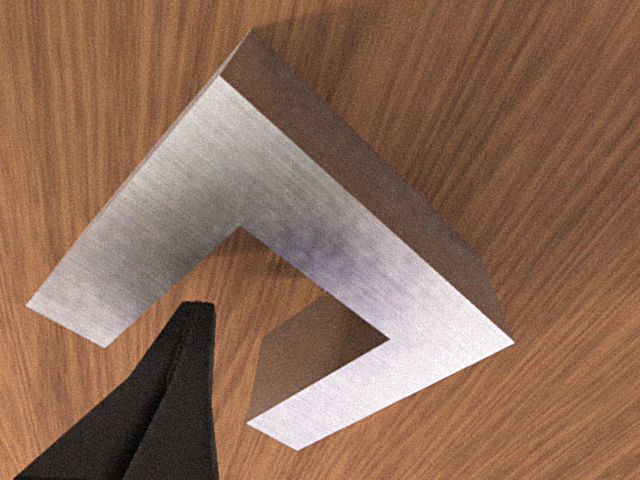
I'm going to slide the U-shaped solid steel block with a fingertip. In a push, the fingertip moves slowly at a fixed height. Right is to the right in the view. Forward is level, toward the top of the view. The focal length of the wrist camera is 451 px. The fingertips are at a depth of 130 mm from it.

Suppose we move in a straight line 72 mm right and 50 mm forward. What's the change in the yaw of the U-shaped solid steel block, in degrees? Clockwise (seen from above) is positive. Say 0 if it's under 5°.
0

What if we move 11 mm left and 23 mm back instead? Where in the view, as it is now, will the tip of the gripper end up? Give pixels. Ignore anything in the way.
(178, 357)
